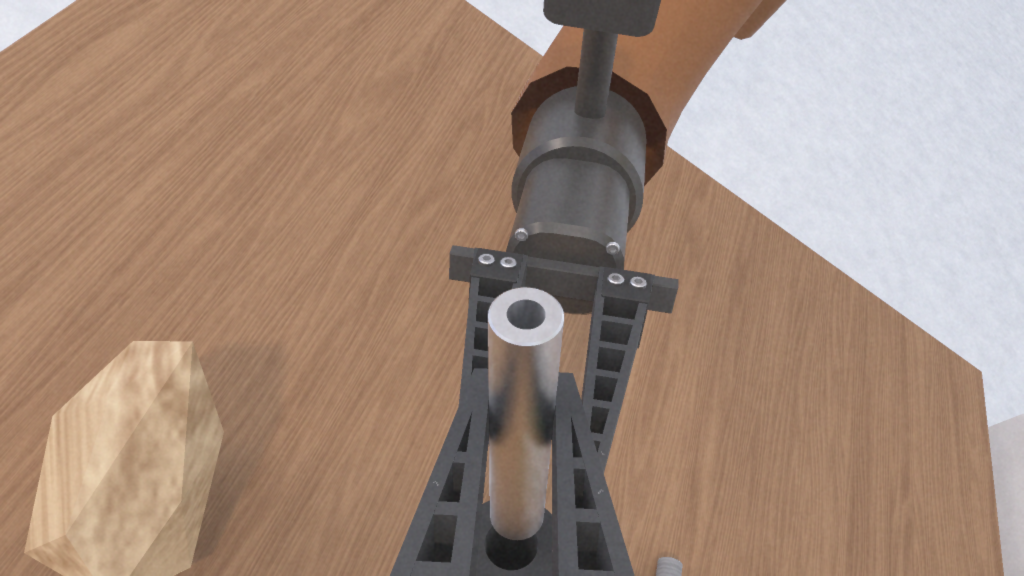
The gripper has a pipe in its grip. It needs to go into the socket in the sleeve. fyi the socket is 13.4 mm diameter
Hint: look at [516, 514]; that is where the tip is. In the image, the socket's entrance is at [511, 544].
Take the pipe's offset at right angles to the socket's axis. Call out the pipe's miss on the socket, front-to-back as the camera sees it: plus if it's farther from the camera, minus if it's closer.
+3.3 mm

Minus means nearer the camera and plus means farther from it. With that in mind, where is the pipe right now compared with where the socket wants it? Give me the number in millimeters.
+3.3 mm

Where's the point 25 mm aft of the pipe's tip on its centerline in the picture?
[519, 462]

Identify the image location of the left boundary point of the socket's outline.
[484, 542]

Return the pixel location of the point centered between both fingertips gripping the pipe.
[522, 394]

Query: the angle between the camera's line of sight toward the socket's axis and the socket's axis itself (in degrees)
24

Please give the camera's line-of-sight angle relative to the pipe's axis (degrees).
26

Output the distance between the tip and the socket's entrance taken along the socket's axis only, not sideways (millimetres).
9.7

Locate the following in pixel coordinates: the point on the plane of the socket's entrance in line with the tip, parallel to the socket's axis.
[516, 531]

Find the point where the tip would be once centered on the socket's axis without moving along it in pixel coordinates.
[512, 526]

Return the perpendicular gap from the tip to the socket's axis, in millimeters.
3.4
